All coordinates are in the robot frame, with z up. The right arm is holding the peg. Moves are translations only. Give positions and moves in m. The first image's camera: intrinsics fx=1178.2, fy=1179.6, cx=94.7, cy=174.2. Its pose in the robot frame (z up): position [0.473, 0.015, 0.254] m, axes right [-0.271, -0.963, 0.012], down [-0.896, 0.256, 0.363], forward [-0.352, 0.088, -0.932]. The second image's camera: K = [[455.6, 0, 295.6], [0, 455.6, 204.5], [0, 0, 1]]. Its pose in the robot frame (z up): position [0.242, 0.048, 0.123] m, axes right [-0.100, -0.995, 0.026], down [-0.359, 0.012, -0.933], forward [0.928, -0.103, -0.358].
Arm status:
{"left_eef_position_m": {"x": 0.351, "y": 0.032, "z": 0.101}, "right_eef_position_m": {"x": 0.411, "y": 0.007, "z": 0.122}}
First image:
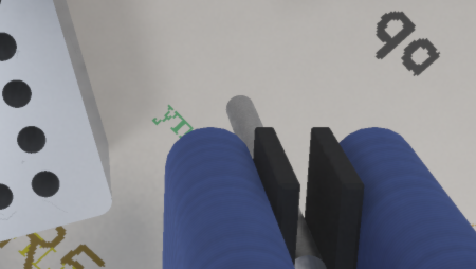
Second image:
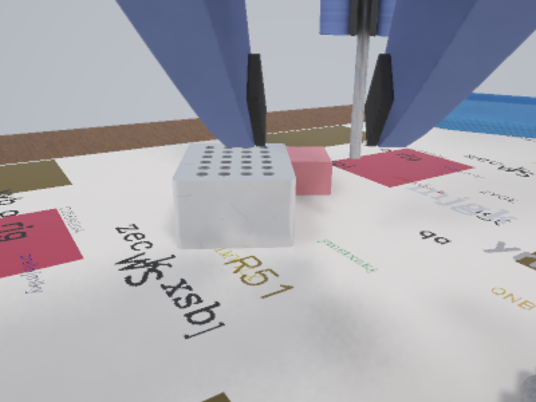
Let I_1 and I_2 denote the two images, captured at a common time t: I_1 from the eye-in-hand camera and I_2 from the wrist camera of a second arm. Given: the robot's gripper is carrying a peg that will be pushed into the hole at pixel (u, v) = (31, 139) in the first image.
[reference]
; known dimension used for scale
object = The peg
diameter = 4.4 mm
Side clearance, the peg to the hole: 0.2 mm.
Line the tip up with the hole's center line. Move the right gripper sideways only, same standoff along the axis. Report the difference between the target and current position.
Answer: {"x": 0.003, "y": 0.034, "z": 0.000}
